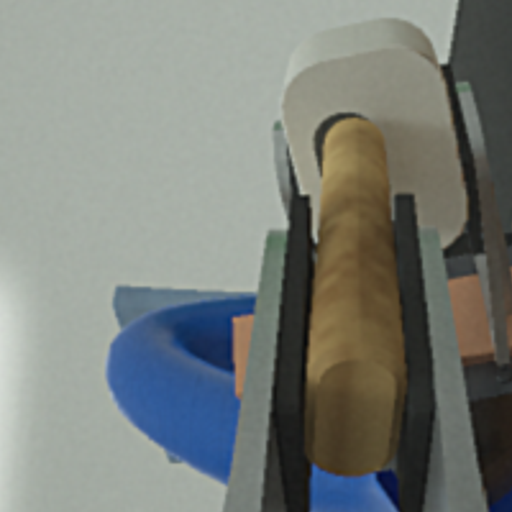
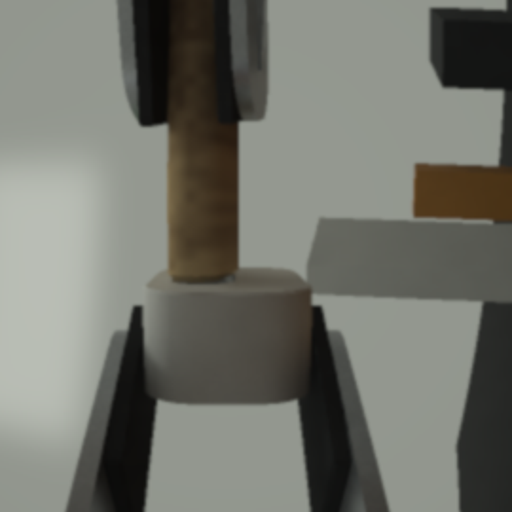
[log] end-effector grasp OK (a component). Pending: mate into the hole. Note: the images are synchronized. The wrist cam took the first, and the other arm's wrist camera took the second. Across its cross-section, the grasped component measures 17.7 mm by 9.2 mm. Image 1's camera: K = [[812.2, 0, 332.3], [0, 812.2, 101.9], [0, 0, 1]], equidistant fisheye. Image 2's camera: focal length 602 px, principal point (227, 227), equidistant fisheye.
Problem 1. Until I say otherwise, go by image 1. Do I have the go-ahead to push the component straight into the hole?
Not yet. Twist the component 15.9° counterclockwise, as seen from its rear end. Then push it straight in.
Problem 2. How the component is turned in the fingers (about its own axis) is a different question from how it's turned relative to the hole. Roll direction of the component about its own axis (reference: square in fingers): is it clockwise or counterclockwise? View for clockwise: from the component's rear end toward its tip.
clockwise
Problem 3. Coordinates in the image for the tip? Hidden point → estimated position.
(353, 168)
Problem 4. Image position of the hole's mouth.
(352, 167)
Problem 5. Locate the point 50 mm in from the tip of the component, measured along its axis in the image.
(353, 381)
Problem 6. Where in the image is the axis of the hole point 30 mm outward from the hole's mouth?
(352, 273)
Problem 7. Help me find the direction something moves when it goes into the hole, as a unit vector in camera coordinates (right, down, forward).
[0.02, -0.35, 0.94]
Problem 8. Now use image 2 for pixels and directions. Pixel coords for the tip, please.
(204, 276)
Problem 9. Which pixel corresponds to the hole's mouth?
(204, 277)
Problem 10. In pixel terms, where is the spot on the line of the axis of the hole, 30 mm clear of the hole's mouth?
(204, 97)
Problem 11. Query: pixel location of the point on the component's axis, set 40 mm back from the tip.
(205, 39)
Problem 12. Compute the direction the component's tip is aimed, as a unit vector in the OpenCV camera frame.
[0.00, 1.00, 0.03]
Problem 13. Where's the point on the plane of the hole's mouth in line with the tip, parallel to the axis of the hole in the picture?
(204, 277)
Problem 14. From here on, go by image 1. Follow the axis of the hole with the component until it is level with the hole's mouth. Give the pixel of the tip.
(353, 168)
